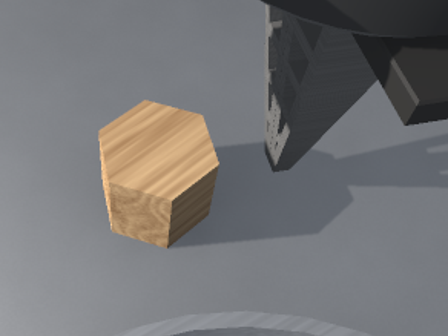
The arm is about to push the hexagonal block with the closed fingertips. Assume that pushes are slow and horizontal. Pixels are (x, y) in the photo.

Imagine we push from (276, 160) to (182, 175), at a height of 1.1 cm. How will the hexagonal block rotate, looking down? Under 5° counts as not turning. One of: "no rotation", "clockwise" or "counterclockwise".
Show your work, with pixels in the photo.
In the photo, it goes mostly left.
The center of mass is at (156, 174). Projected to the push's height, it's at (155, 181).
The push's line passes through the center of mass.
Pushing left, through the center of mass, slides it with almost no turn.
Answer: no rotation
